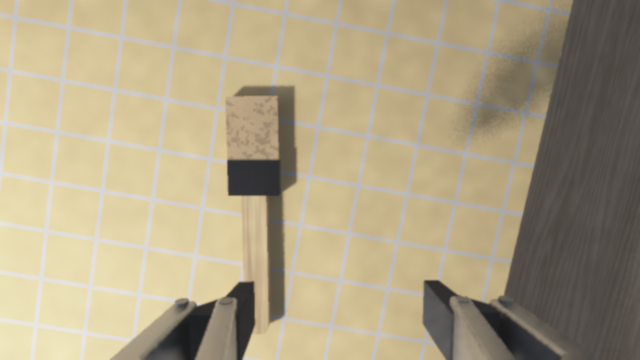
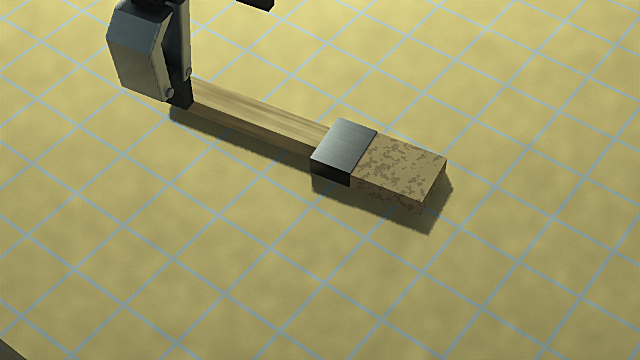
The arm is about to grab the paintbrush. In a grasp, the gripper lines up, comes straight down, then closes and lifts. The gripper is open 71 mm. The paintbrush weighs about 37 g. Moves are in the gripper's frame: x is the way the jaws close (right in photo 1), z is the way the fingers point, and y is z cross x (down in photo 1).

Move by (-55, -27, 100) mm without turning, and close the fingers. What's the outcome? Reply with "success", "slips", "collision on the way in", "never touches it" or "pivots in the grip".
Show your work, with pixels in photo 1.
Open fingertips: (203, 202) and (302, 202)
Their height above the table: 16 mm
Way in: clear.
Between the pads: nothing. They close 3 mm short of it.
Answer: never touches it
